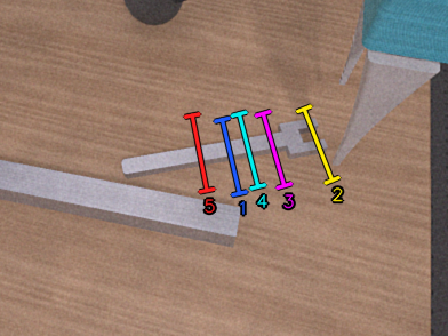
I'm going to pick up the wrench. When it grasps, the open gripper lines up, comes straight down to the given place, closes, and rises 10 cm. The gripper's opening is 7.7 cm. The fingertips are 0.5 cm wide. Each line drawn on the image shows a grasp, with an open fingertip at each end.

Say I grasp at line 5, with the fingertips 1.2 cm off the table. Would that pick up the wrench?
No
